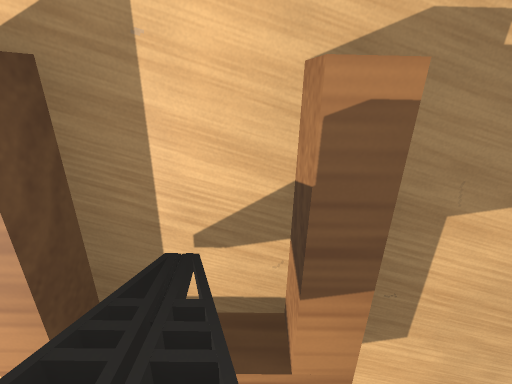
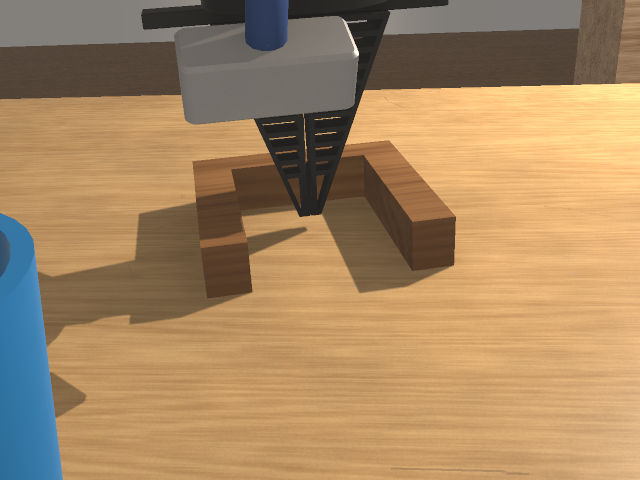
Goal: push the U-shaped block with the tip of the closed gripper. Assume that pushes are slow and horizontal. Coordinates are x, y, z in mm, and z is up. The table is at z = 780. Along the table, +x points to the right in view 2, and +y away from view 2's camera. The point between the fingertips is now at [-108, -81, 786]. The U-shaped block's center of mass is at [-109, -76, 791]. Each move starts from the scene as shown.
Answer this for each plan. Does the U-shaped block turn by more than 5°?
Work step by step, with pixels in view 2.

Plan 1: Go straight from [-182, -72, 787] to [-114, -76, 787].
Center of mass: [307, 199]
Path: [153, 211] to [296, 208]
The line of the push goes through the center of mass.
That leaves almost no lever to turn it.
Answer: No.

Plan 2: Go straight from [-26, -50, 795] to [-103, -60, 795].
Center of mass: [307, 199]
Path: [477, 164] to [318, 178]
Looking along the push, its line passes 15 mm right of the center of mass.
Pushing on the right turns it counterclockwise.
Answer: Yes.

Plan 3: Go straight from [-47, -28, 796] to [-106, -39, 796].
Center of mass: [307, 199]
Path: [427, 149] to [313, 162]
Looking along the push, its line passes 35 mm right of the center of mass.
Pushing on the right turns it counterclockwise.
Answer: Yes.

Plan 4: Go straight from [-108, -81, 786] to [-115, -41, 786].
Center of mass: [307, 199]
Path: [309, 213] to [295, 182]
The line of the push goes through the center of mass.
That leaves almost no lever to turn it.
Answer: No.

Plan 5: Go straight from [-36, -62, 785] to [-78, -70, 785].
Center of mass: [307, 199]
Path: [460, 192] to [374, 202]
The line of the push goes through the center of mass.
That leaves almost no lever to turn it.
Answer: No.

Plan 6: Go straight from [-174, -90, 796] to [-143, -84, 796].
Center of mass: [307, 199]
Path: [160, 208] to [231, 200]
Looking along the push, its line passes 2 mm right of the center of mass.
That leaves almost no lever to turn it.
Answer: No.

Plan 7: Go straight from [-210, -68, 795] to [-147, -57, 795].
Center of mass: [307, 199]
Path: [92, 196] to [227, 181]
Looking along the push, its line passes 26 mm left of the center of mass.
Pushing on the left turns it clockwise.
Answer: Yes.

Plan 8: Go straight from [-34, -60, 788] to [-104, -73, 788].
Center of mass: [307, 199]
Path: [463, 186] to [319, 203]
Looking along the push, its line passes 2 mm right of the center of mass.
That leaves almost no lever to turn it.
Answer: No.
